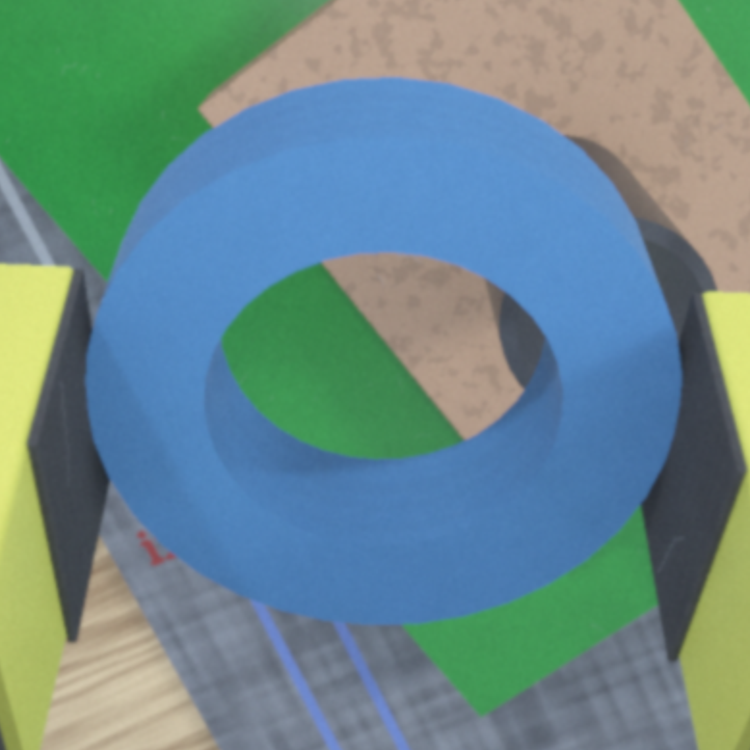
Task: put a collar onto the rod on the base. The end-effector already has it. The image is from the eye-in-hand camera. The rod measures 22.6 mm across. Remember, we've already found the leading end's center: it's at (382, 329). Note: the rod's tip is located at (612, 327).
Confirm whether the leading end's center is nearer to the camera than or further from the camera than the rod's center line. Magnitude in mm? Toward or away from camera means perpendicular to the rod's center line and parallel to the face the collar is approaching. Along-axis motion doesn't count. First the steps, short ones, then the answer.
Leading end at (382, 329), rod at (612, 327)
Gap along the axis ≈ 26.3 mm
Pushed straight on, it lands at (383, 241)
Its miss has a component of 144.9 px nearer to the camera
Scale that way ≈ 9.54 px/mm
Offset = 144.9 / 9.54 = 15.2 mm
Final answer: 15.2 mm nearer
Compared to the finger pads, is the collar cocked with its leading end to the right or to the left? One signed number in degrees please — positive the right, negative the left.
0
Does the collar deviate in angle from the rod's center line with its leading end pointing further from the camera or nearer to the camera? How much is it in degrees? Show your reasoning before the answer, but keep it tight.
If it were straight, the collar would be seen about 19° from end-on
It's seen about 32° from end-on
Its back end leans 32 - 19 = 13° further from the camera, so its leading end points nearer to the camera
Final answer: 13° nearer
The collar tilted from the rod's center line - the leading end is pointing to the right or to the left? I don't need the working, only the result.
right
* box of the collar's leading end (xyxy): [113, 75, 652, 535]
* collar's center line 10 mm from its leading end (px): (383, 403)
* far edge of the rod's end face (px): (634, 412)
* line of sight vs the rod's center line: 22°
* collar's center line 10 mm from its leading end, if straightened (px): (382, 375)
